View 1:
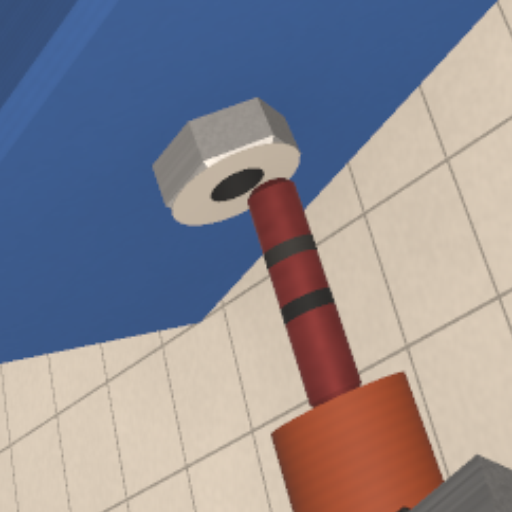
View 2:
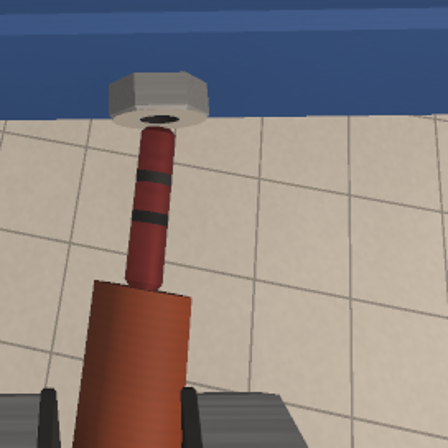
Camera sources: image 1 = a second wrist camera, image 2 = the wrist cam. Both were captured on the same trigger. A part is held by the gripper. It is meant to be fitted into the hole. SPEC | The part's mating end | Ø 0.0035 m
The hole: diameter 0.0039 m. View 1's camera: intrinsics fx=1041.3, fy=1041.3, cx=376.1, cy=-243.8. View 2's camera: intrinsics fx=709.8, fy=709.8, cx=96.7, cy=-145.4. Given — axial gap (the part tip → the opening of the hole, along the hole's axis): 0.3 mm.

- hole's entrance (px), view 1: [237, 184]
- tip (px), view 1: [268, 185]
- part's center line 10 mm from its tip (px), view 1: [317, 335]
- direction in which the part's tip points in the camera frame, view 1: [-0.37, -0.75, 0.54]
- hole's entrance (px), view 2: [159, 119]
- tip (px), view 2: [159, 128]
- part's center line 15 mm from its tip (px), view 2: [141, 301]
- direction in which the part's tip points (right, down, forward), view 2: [0.15, -0.86, 0.49]
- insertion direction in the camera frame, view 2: [-0.01, -0.85, 0.53]
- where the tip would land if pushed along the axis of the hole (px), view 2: [158, 124]
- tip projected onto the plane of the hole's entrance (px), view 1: [266, 181]
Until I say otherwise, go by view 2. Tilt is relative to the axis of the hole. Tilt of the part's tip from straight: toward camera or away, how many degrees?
Toward, 2°
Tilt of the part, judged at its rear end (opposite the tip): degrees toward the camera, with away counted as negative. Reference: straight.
-2°
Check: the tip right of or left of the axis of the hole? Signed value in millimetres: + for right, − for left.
-0.1
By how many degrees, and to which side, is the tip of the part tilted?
9° to the right
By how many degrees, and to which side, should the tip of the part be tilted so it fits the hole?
9° to the left
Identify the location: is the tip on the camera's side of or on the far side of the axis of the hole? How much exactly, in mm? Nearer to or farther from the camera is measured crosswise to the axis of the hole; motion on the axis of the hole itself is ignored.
2.6 mm to the far side
